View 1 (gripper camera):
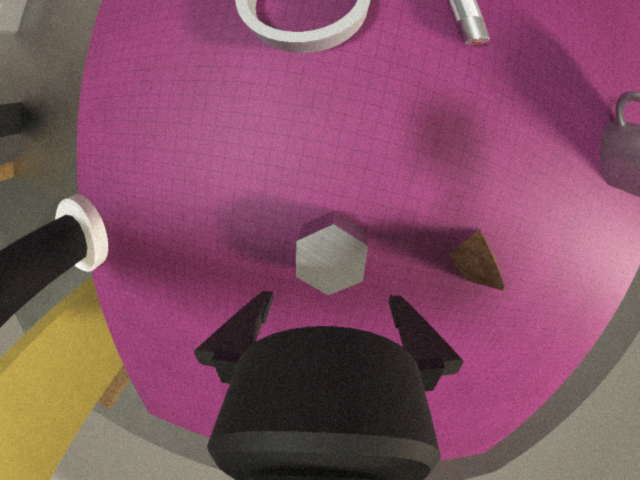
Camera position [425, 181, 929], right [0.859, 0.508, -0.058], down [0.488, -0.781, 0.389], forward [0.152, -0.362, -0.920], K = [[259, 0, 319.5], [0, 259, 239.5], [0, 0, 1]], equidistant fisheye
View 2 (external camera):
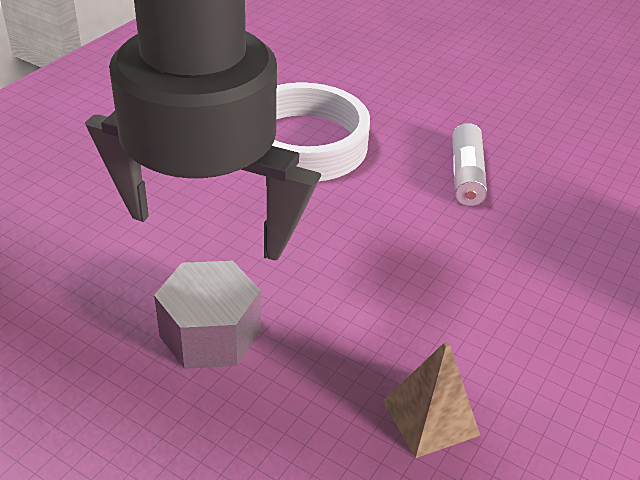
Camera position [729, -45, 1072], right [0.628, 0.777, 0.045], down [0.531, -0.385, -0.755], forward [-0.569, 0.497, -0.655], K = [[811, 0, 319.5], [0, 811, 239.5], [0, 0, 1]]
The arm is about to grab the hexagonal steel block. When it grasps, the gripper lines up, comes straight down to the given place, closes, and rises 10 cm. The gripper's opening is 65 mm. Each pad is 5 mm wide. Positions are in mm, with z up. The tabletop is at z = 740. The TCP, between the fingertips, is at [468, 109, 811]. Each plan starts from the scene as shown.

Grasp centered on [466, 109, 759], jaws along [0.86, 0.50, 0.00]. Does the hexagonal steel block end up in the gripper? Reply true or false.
true

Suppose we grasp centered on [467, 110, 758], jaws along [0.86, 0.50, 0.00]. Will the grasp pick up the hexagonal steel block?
Yes.

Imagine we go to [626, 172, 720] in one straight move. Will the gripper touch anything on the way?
Yes.

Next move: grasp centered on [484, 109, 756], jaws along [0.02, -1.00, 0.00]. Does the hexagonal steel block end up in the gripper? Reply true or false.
false

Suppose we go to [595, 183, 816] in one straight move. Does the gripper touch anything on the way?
No

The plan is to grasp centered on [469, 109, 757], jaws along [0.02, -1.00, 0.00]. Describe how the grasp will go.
It's held firmly, and lifts cleanly.
